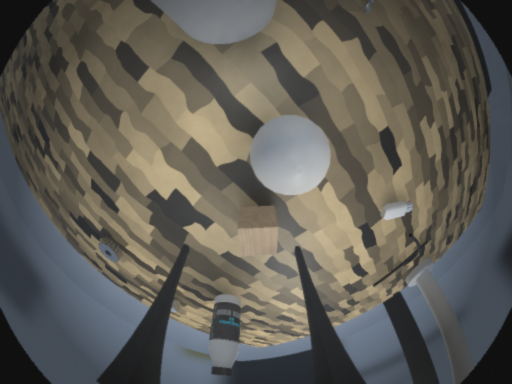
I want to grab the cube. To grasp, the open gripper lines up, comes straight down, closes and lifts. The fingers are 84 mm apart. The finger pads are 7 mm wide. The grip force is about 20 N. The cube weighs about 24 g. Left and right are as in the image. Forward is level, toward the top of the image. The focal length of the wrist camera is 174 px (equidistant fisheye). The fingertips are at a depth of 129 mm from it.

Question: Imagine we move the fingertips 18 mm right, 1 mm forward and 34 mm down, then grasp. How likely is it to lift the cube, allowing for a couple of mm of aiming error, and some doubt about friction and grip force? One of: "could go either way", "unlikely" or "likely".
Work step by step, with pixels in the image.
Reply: Open fingertips: (217, 221) and (306, 221)
Their height above the table: 21 mm
Way in: clear.
The fingers overlap it by 14 mm from their tips.
Width at the pads: 34 mm
Once gripped, the pads press on it head-on.
Weight: about 24 g
Center of mass: (258, 230), 14 mm horizontally from the middle of where it's gripped
The pads can hold that.
Answer: likely
